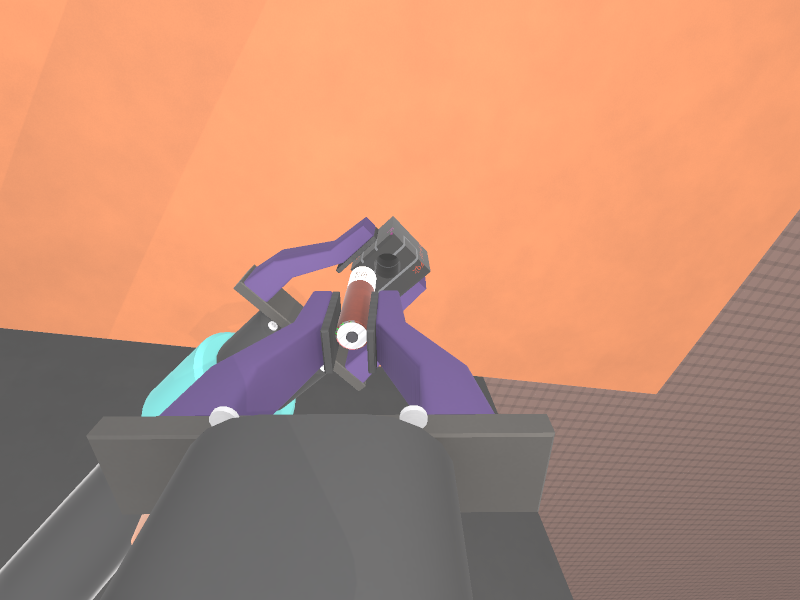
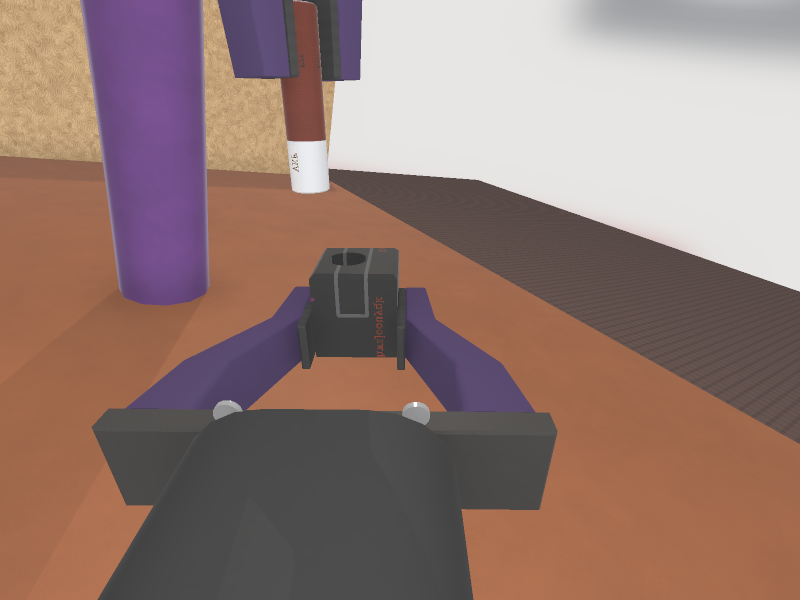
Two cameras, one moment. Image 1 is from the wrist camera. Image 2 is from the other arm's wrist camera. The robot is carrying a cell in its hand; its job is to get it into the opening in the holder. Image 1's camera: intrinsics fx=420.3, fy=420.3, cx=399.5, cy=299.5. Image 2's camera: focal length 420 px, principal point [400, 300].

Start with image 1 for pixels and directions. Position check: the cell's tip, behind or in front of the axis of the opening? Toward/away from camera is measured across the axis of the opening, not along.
in front
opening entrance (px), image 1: [387, 265]
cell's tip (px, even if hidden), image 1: [363, 278]
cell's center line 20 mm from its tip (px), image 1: [358, 300]
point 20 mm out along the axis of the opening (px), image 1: [386, 284]
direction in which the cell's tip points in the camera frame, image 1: [0.00, -0.45, 0.89]
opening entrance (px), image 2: [347, 258]
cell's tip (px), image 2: [311, 190]
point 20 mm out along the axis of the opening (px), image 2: [344, 194]
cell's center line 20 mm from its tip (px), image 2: [304, 113]
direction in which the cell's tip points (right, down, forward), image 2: [0.00, 0.90, 0.43]
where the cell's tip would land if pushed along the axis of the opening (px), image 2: [317, 263]
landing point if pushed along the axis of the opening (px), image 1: [366, 258]
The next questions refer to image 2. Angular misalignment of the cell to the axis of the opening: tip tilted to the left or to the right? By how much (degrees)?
0°
